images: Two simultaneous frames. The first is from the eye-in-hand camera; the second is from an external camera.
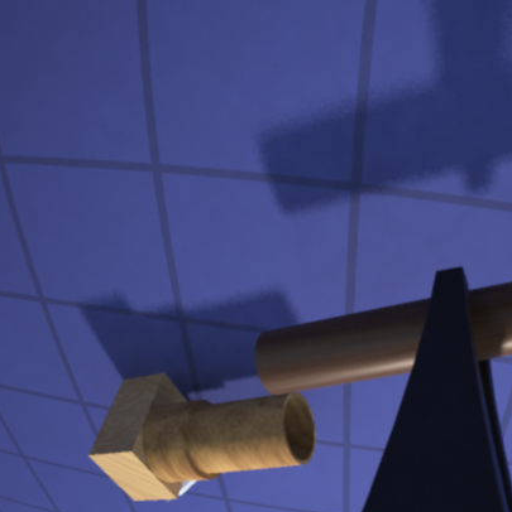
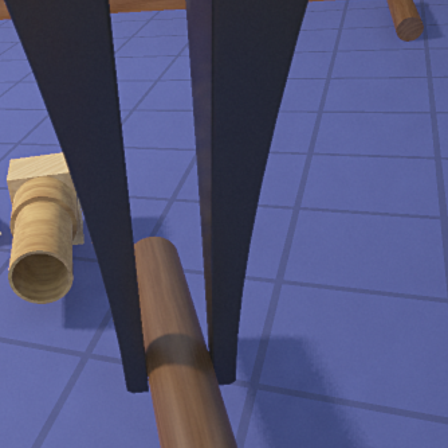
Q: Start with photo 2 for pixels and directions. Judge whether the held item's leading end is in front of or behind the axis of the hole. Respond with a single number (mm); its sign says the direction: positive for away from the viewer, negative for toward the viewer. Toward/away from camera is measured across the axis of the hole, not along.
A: -13.6
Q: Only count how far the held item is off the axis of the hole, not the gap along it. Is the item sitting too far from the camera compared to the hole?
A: No
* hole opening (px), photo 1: (299, 428)
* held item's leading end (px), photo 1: (271, 362)
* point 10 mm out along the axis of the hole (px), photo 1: (329, 424)
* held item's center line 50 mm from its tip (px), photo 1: (467, 326)
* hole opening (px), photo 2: (40, 277)
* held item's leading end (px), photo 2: (152, 258)
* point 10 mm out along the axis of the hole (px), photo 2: (39, 295)
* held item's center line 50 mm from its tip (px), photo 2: (178, 366)
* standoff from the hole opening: 12.6 mm
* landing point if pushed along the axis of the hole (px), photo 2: (148, 237)
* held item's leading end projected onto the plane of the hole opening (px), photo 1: (229, 370)
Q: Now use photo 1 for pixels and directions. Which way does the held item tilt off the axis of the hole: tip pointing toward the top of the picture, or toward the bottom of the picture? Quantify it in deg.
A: 0°
